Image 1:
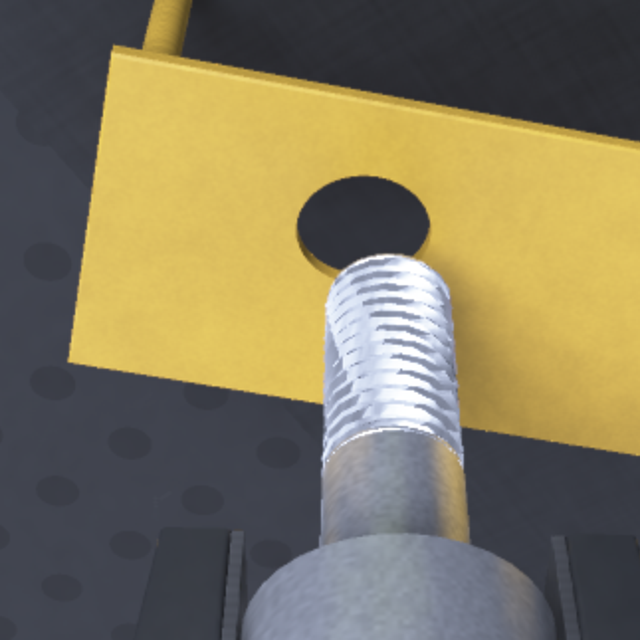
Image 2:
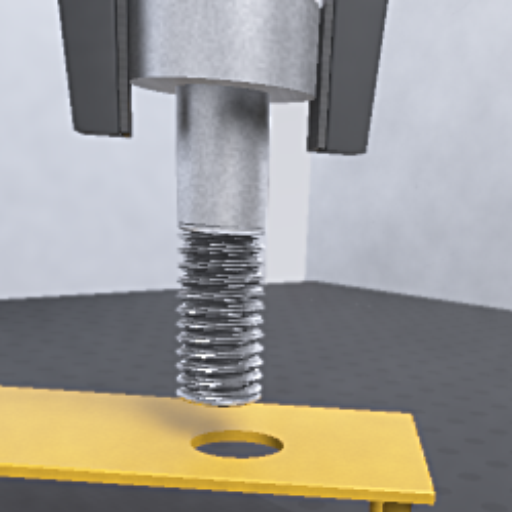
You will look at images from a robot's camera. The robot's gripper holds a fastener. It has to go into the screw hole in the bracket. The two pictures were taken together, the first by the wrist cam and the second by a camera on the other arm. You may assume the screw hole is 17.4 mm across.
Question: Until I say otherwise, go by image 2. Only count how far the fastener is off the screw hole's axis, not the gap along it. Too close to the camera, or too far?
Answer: Too far.
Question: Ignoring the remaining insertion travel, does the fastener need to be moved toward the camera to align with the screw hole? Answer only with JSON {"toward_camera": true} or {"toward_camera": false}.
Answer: {"toward_camera": true}
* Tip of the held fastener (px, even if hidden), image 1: [388, 300]
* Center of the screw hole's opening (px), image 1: [363, 231]
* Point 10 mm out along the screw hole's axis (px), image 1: [363, 279]
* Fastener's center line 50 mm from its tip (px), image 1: [397, 624]
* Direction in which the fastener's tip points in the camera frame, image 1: [0.02, -0.55, 0.83]
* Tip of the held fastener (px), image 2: [219, 397]
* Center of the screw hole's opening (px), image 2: [237, 443]
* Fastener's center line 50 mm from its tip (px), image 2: [223, 105]
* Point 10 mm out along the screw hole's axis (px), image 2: [238, 391]
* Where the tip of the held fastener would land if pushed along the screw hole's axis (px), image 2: [218, 435]
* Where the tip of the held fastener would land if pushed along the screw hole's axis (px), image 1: [387, 263]
